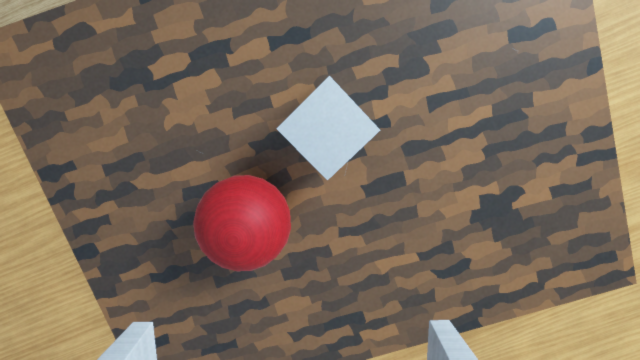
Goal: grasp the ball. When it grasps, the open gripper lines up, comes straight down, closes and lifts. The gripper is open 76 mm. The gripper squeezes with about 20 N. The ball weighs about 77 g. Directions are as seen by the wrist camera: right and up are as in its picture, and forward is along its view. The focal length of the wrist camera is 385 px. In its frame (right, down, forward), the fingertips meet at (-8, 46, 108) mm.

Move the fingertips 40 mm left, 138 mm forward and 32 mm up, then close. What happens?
It's held firmly, and lifts cleanly.
